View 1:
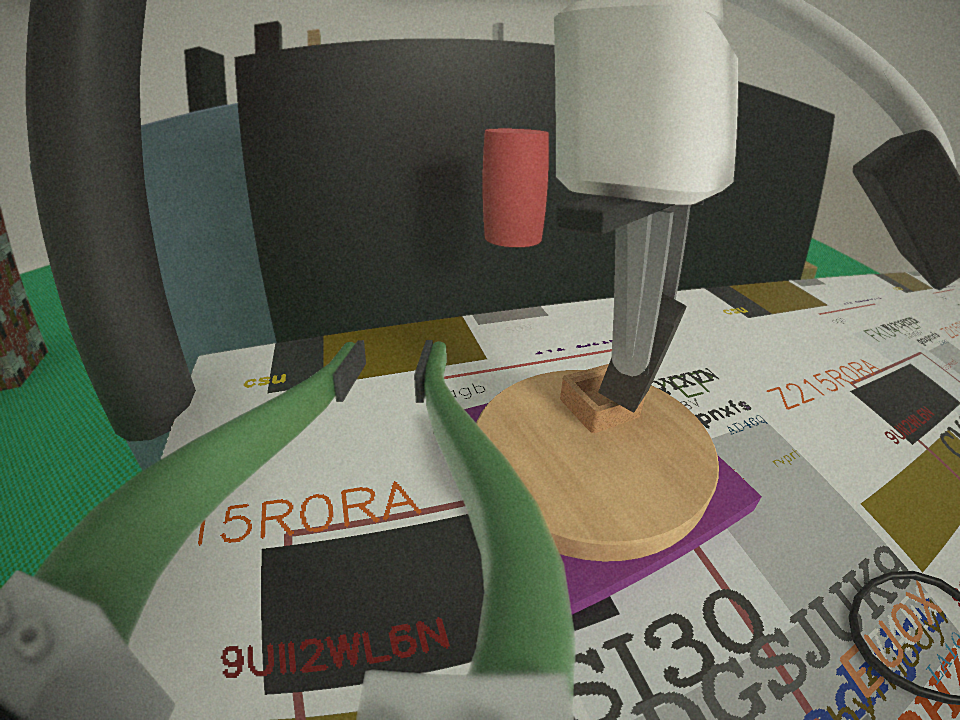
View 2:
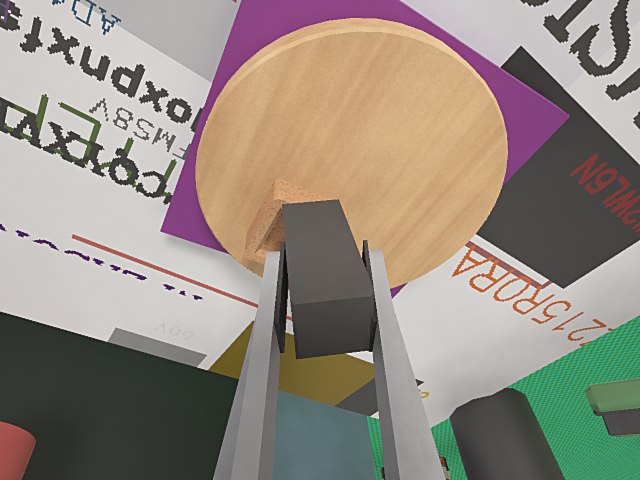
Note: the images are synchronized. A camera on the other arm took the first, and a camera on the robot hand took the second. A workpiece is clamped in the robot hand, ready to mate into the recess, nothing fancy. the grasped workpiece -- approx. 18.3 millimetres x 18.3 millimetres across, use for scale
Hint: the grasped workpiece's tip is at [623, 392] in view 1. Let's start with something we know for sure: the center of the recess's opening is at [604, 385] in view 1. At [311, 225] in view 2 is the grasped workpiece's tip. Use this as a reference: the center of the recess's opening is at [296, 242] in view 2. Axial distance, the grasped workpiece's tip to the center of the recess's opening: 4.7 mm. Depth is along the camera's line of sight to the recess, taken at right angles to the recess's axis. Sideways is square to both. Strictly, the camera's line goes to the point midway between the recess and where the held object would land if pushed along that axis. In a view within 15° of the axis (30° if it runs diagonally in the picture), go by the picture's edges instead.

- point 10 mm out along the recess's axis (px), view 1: [607, 368]
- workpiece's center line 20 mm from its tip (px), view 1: [637, 359]
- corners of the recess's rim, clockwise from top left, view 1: [575, 379], [608, 370], [633, 392], [599, 403]
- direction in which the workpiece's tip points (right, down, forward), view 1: [-0.10, 0.74, 0.66]
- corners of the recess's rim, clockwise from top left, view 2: [282, 213], [333, 233], [308, 268], [260, 252]
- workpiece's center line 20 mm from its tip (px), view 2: [318, 258]
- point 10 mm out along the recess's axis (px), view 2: [296, 262]
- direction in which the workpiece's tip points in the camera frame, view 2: [-0.12, -0.51, 0.85]
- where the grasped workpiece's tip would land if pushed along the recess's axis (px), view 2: [311, 216]
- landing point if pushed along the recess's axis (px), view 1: [621, 400]

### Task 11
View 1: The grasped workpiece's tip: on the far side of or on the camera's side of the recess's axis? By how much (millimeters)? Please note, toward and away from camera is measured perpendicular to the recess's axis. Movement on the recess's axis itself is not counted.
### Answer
9 mm to the camera's side

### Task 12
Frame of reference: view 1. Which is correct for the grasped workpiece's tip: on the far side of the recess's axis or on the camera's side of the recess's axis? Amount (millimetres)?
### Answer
9 mm to the camera's side

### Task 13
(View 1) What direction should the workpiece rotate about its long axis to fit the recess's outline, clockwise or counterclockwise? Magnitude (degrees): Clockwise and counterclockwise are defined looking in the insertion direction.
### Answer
30° clockwise

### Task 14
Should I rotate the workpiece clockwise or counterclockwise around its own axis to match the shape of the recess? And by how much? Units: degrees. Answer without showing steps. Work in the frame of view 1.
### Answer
30° clockwise

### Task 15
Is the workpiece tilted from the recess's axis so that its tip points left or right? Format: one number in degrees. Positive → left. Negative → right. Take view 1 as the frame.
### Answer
8

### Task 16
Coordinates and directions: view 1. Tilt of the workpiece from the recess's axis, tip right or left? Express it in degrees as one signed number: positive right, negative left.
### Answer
-8

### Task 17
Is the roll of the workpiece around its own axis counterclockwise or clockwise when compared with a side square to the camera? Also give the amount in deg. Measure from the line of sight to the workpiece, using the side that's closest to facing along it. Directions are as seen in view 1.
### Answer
8° clockwise

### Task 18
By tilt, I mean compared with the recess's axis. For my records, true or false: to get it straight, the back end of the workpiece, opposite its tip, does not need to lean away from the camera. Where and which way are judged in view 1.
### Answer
False

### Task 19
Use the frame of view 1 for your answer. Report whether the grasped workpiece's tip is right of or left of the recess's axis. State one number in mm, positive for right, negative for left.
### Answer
9

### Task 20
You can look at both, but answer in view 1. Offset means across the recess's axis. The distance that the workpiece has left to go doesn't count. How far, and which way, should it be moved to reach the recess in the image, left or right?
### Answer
9 mm left
